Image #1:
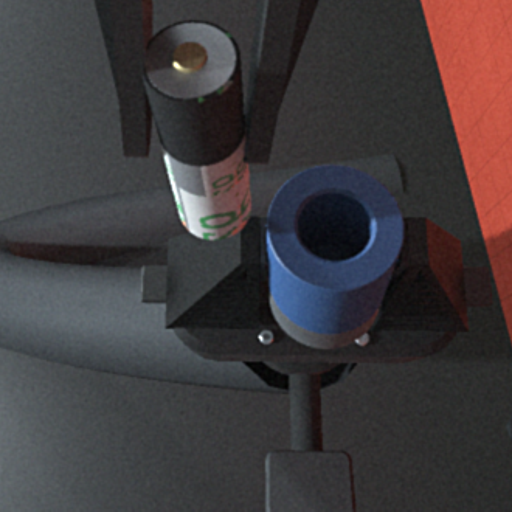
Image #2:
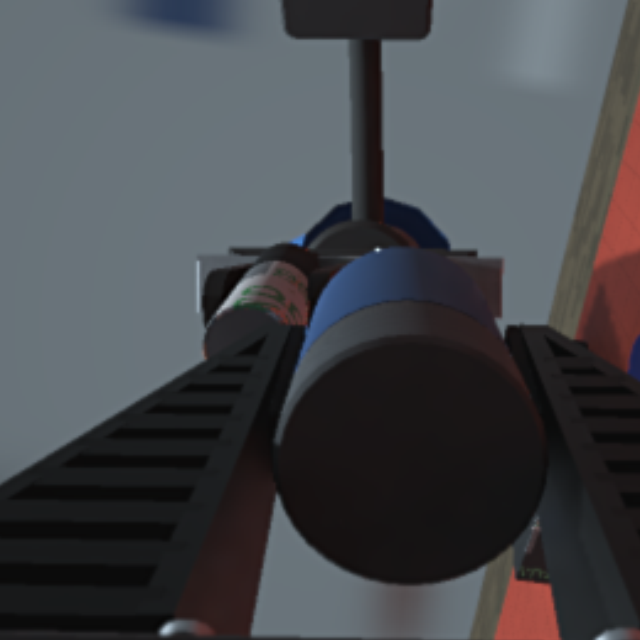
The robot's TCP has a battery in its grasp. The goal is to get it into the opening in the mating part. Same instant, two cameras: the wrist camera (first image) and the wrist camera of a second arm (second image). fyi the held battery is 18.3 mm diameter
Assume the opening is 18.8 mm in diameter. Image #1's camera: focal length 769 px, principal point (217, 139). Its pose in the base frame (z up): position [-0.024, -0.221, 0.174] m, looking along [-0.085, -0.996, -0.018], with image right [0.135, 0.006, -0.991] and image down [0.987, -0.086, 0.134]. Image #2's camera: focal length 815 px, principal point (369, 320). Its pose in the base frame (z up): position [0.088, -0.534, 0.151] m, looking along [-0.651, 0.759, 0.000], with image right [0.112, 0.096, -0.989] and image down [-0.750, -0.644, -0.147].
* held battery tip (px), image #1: (215, 207)
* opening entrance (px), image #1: (334, 224)
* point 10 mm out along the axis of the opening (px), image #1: (337, 208)
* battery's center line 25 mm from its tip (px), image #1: (207, 161)
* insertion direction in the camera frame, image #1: [0.07, 0.49, 0.87]
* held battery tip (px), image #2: (248, 348)
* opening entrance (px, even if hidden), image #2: (401, 335)
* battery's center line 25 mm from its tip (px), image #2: (266, 314)
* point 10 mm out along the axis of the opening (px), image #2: (401, 321)
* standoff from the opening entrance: 3 mm
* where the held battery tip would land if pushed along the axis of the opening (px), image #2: (245, 354)
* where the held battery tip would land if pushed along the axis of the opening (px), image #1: (216, 212)
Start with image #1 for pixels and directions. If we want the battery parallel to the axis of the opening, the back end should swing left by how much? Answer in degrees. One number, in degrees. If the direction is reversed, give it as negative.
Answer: 0.2
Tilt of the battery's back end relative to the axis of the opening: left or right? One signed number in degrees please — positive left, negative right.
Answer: -0.2
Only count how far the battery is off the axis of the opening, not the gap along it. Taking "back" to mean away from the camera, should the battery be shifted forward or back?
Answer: forward
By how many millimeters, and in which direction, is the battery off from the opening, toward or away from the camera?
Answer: 4 mm away from the camera
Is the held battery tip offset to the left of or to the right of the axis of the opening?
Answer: left
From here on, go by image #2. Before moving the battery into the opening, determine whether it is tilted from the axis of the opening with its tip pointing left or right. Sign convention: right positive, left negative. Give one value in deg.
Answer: -0.2
